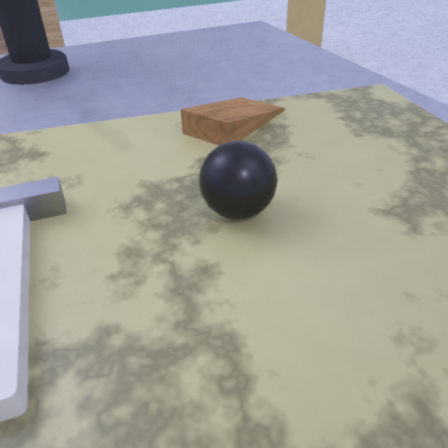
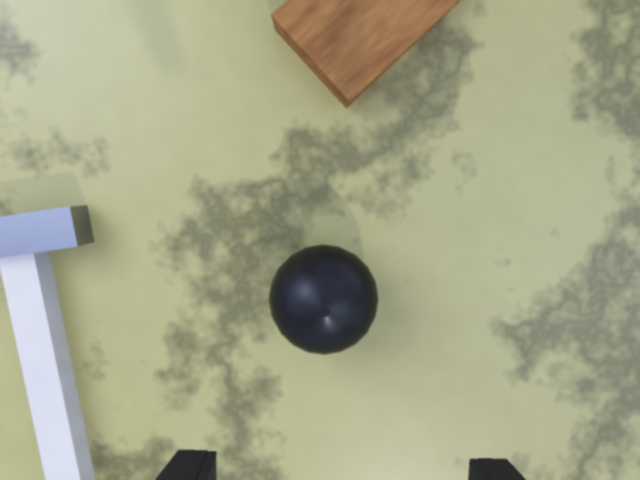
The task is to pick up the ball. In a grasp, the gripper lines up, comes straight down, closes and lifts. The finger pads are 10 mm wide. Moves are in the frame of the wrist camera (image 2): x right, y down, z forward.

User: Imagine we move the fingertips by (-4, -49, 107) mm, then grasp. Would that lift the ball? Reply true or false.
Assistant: false

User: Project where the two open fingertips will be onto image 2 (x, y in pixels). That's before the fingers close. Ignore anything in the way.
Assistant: (251, 269) and (396, 274)

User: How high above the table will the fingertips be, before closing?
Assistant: 40 mm

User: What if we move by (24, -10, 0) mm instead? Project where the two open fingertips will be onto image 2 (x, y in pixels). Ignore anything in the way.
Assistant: (303, 431) and (553, 439)

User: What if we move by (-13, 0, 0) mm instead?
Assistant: (168, 467) and (420, 474)

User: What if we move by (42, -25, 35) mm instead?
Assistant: (357, 350) and (558, 356)

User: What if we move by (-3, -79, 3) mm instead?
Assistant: (206, 184) and (452, 192)
